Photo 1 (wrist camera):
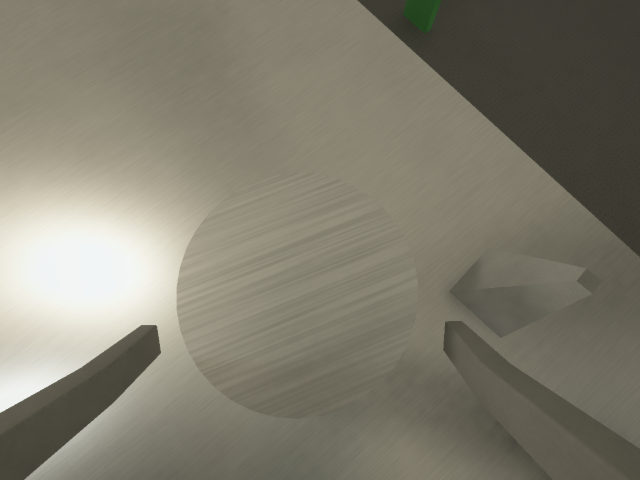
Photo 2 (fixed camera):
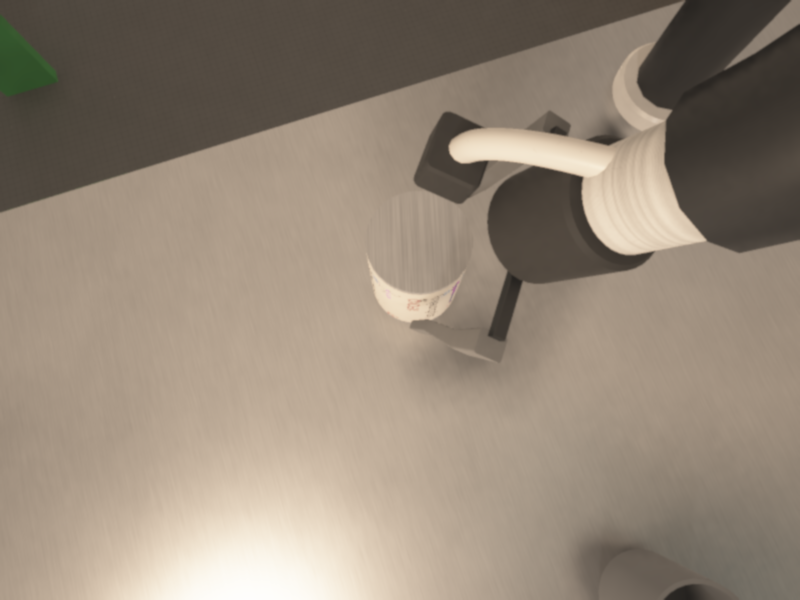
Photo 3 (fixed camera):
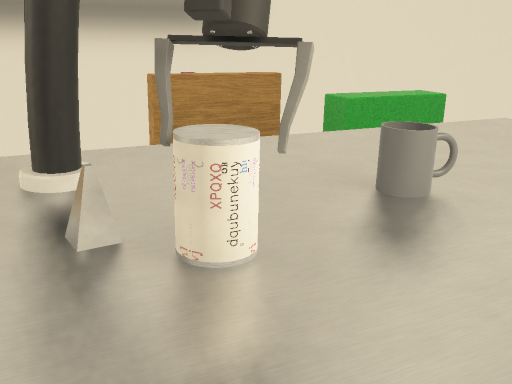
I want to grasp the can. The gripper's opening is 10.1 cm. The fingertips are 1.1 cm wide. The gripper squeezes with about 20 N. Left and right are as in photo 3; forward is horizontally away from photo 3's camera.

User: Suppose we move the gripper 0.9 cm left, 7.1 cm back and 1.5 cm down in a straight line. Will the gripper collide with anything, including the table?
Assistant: No.
